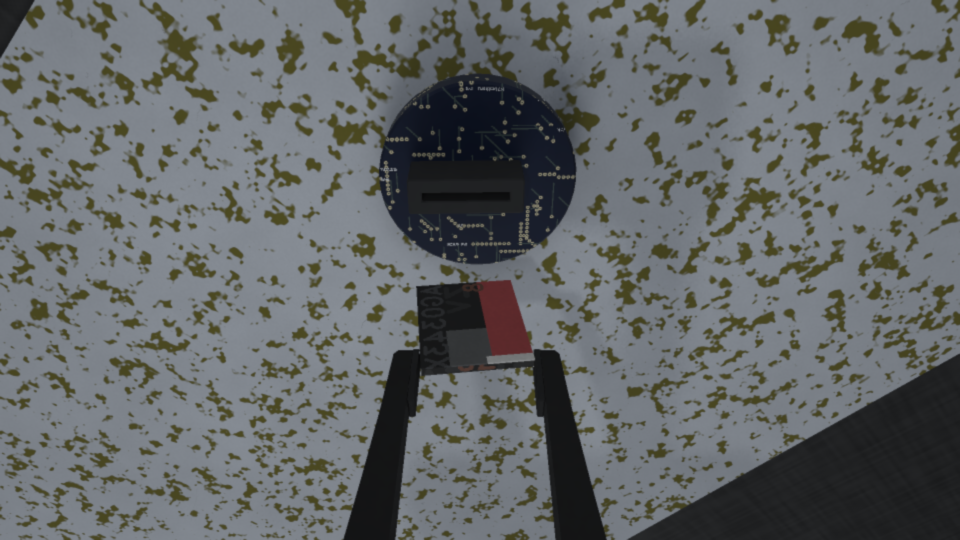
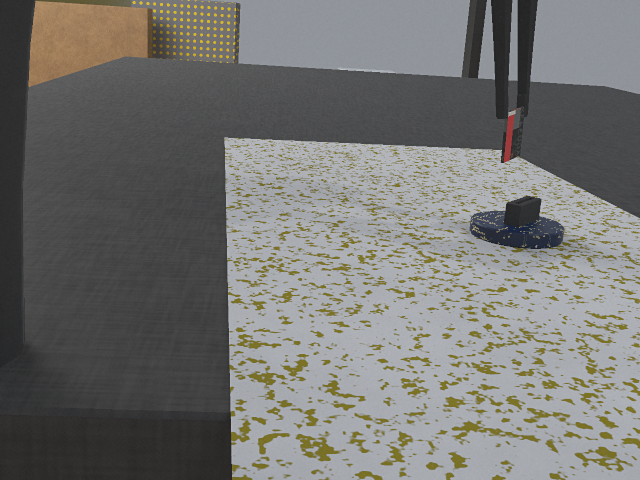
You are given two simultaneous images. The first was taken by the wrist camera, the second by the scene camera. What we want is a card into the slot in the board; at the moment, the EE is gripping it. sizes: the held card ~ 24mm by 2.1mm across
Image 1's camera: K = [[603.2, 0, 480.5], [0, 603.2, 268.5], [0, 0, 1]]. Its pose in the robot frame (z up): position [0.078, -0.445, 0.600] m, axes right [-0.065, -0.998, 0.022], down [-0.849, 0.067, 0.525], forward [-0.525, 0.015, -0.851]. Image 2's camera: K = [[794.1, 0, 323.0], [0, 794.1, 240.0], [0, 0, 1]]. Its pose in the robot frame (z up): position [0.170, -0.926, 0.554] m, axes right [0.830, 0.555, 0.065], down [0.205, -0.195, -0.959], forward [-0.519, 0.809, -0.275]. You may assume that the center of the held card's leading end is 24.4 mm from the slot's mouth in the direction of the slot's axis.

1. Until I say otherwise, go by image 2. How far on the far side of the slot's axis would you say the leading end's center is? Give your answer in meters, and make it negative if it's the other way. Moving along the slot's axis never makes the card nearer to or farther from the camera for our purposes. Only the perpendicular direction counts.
0.0060
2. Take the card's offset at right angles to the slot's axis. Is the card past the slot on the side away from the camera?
Yes
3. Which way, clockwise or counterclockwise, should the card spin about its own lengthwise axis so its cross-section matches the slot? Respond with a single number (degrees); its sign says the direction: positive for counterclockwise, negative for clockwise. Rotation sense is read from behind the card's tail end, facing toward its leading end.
0
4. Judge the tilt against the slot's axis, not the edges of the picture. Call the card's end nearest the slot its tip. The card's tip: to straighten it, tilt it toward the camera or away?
Toward, by 5°.
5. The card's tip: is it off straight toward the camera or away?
Away, by 5°.
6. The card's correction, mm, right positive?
12.0 mm
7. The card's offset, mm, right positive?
-12.0 mm
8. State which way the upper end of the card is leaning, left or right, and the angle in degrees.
Left, 2 degrees
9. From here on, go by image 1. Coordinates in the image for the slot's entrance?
(466, 197)
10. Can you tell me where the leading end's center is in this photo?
(463, 285)
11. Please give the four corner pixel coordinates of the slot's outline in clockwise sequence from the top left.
(421, 193), (510, 192), (510, 200), (422, 201)
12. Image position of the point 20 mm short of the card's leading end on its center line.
(472, 333)
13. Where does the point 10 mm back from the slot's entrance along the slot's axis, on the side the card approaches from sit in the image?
(466, 213)
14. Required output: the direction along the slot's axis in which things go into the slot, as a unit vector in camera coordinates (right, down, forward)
[-0.02, -0.52, 0.85]
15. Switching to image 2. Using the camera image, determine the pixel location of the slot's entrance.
(524, 200)
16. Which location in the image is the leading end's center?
(510, 159)
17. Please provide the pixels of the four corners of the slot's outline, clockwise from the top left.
(514, 202), (530, 197), (533, 198), (518, 203)
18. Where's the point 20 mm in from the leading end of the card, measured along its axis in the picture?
(513, 128)
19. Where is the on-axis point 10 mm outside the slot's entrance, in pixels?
(526, 185)
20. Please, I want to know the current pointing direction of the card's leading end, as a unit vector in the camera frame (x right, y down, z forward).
[-0.01, 0.93, 0.36]
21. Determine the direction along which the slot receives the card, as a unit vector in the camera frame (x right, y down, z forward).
[-0.06, 0.96, 0.28]
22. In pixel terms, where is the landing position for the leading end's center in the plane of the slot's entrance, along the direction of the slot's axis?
(505, 196)
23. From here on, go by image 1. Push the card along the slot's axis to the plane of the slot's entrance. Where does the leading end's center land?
(463, 239)
